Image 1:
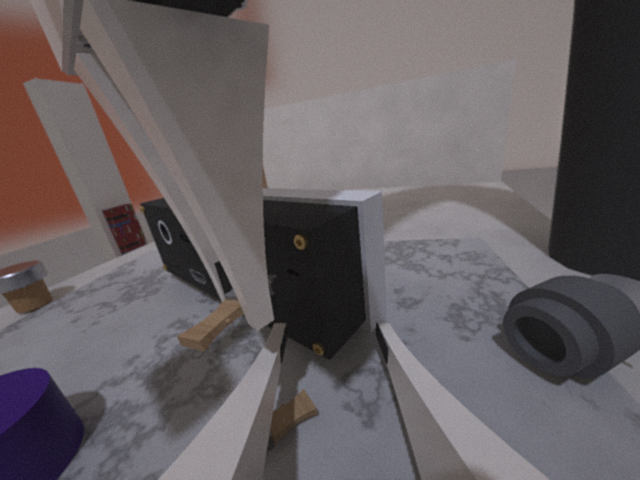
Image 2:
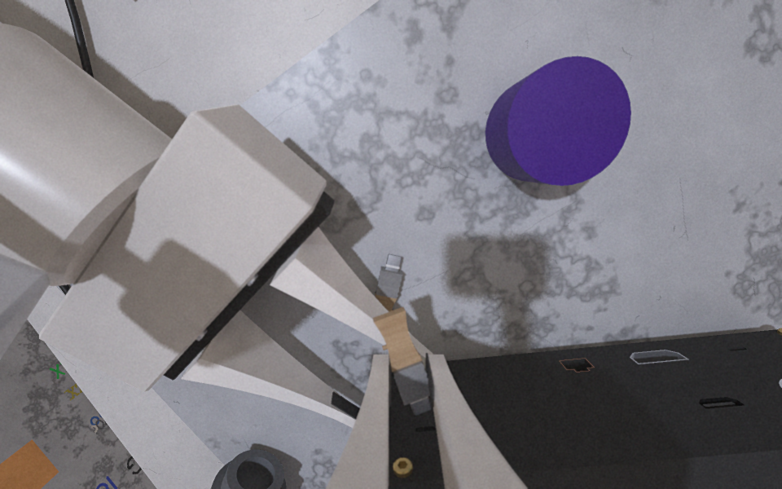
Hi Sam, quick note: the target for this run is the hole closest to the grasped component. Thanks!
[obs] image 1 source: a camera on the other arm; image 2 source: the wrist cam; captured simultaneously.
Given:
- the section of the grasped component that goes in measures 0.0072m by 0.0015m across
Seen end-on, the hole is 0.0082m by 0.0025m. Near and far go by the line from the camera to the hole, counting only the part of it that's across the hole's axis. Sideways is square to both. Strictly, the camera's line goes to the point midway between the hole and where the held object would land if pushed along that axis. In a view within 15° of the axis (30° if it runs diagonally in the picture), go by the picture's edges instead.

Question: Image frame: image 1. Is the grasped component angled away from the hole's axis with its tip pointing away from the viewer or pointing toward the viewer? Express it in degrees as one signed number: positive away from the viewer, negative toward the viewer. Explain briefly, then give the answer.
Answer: If it were straight, the grasped component would be seen about 59° from end-on
It's seen about 49° from end-on
Its back end leans 59 - 49 = 10° toward the viewer, so its tip points away from the viewer
Final answer: +10

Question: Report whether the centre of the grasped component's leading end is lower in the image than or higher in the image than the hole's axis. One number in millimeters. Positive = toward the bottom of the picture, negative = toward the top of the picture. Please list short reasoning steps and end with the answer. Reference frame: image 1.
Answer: Tip at (272, 275), hole at (293, 272)
Gap along the axis ≈ 12.0 mm
Pushed straight in, it lands at (292, 264)
Its miss has a component of 7.8 px toward the top of the picture
Scale that way ≈ 2.17 px/mm
Offset = 7.8 / 2.17 = 3.6 mm
Final answer: -3.6

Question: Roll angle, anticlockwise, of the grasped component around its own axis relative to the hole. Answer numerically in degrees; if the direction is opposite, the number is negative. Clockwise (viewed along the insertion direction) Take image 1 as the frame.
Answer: +8

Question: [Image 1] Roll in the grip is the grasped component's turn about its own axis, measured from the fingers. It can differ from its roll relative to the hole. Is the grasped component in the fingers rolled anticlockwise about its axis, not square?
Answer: Yes

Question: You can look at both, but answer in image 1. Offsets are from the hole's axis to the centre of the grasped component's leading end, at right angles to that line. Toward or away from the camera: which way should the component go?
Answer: Away from the camera

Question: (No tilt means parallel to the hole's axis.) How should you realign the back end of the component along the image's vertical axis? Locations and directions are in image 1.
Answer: Tilt it up

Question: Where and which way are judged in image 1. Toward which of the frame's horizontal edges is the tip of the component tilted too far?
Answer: Toward the top edge
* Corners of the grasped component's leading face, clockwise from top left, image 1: (265, 274), (278, 274), (279, 277), (266, 277)
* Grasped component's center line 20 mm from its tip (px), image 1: (239, 303)
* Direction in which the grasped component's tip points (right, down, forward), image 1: [0.46, -0.38, 0.80]
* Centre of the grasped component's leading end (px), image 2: (423, 411)
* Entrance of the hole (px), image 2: (425, 429)
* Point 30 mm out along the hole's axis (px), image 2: (419, 361)
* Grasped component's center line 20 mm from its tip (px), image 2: (407, 365)
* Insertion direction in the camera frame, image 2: [0.10, 0.97, 0.23]
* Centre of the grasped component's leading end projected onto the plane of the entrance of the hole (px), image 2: (425, 438)

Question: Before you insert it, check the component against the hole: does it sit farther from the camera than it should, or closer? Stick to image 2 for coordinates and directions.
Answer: Closer

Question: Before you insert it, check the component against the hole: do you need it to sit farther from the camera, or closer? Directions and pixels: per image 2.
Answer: Farther

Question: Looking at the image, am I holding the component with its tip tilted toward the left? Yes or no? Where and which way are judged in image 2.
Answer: No

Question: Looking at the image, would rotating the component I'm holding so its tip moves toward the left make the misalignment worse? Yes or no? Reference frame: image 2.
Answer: No
